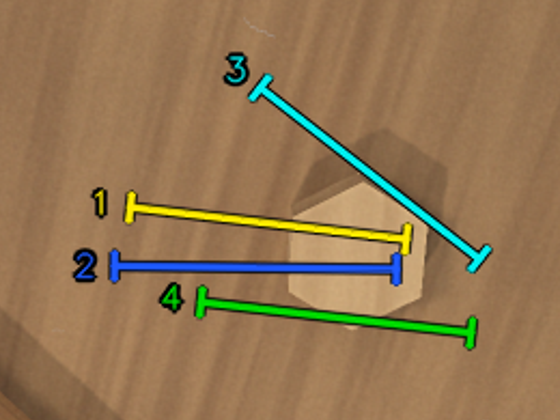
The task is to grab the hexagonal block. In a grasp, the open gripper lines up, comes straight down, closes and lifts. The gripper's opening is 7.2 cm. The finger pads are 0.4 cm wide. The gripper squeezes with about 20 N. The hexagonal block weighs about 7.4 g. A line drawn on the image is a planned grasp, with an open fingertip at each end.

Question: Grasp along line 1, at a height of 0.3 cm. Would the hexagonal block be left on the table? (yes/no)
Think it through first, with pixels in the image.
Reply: Open fingertips: (130, 207) and (406, 239)
Way in: a finger hits the hexagonal block at (416, 241).
Answer: yes
